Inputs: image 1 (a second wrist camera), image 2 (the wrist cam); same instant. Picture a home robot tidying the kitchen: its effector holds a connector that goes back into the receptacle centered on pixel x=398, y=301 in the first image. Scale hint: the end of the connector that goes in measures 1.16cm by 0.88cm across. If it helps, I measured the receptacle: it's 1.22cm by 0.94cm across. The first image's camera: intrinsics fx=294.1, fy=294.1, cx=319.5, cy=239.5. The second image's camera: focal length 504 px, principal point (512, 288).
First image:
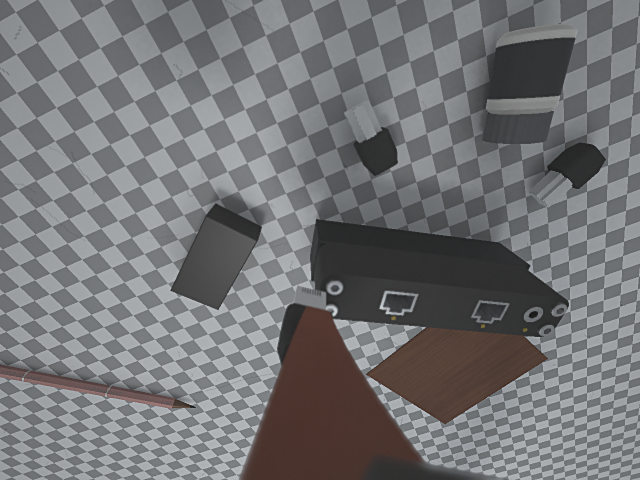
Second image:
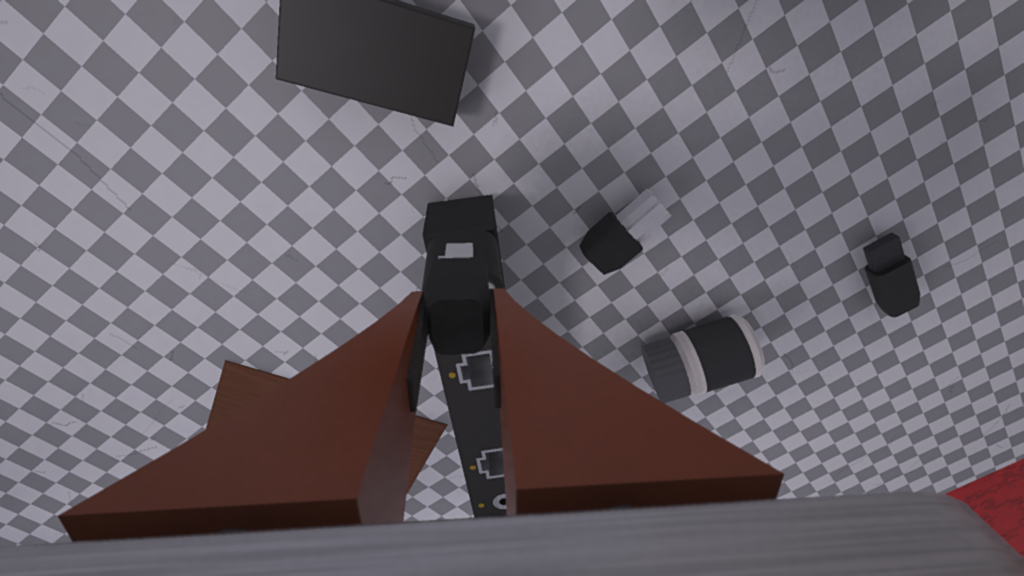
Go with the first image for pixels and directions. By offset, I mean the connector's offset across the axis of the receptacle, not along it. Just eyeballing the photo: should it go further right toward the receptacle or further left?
It should go further right.

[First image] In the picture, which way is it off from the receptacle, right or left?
left

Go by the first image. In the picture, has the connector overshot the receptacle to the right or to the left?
It has overshot to the left.

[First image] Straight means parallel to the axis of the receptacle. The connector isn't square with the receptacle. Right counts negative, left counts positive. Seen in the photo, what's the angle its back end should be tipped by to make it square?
-4°

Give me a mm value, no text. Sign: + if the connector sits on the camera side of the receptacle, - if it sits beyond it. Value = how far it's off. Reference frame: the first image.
16

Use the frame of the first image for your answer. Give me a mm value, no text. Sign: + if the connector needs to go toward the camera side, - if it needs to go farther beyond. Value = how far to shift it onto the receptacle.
-16

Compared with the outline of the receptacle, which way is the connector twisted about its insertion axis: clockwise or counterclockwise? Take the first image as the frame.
It's twisted clockwise.

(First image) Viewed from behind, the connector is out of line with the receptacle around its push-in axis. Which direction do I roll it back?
Counterclockwise
